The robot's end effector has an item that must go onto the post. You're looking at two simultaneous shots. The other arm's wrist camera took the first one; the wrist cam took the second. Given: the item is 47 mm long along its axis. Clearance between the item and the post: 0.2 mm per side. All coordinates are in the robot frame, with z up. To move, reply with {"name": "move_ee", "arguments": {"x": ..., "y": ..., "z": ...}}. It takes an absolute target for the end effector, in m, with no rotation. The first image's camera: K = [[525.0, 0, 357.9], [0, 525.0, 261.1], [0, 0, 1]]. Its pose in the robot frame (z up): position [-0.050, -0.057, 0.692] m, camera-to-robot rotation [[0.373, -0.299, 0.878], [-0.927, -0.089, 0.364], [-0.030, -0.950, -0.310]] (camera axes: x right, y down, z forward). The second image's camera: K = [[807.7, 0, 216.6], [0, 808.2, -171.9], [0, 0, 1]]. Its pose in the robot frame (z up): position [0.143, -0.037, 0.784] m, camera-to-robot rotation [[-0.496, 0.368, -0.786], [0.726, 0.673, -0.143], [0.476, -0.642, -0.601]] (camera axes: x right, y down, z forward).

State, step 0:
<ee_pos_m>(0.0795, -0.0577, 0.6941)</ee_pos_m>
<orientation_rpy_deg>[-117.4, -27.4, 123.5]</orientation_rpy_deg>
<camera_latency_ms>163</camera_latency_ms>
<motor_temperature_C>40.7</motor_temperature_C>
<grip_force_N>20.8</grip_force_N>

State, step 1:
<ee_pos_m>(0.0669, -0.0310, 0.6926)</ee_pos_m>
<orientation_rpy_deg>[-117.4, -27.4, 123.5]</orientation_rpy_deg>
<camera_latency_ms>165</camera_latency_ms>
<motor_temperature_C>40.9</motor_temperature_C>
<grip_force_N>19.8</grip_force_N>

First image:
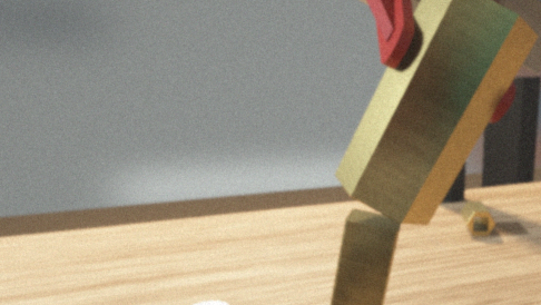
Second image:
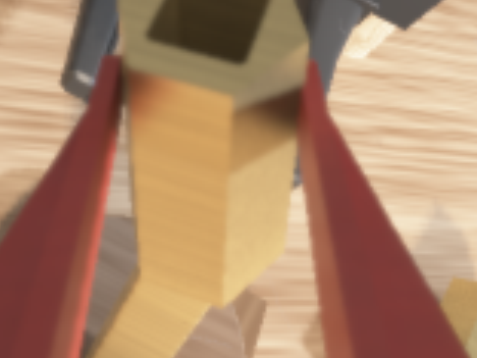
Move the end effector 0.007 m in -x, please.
{"name": "move_ee", "arguments": {"x": 0.0599, "y": -0.0310, "z": 0.6926}}
